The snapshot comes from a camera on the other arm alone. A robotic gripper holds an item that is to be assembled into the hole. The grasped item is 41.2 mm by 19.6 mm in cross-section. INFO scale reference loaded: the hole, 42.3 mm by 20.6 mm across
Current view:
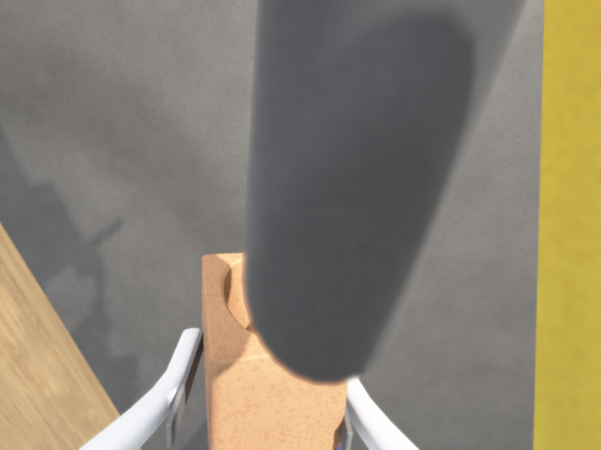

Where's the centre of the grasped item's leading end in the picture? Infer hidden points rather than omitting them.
(322, 246)
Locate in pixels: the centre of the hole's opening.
(262, 289)
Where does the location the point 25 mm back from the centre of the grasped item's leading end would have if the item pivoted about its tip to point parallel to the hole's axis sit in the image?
(341, 42)
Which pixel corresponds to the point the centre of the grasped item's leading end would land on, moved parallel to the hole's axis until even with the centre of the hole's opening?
(305, 421)
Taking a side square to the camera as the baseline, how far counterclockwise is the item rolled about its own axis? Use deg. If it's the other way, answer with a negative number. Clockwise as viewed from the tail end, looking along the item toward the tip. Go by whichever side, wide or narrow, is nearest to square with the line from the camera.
+4.2
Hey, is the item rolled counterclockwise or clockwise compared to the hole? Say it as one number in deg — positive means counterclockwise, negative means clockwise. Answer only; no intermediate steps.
-22.1
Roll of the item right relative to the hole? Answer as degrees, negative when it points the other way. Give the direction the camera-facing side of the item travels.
-22.1
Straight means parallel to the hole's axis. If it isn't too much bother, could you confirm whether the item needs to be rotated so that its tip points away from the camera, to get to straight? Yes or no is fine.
No
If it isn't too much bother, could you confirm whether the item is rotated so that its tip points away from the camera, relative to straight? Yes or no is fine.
Yes
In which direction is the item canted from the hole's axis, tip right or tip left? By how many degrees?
Left, 3.2°
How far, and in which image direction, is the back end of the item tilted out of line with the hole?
3.2° to the right
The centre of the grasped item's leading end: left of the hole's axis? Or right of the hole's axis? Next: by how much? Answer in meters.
Right, 0.0103 m
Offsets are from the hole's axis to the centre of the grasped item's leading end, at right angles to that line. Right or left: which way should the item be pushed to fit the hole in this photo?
It should be pushed to the left.
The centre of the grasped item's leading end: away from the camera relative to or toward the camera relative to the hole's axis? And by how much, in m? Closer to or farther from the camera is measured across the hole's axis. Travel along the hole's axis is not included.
Toward, 0.0406 m
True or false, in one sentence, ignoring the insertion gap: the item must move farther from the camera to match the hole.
True, it must move farther from the camera.
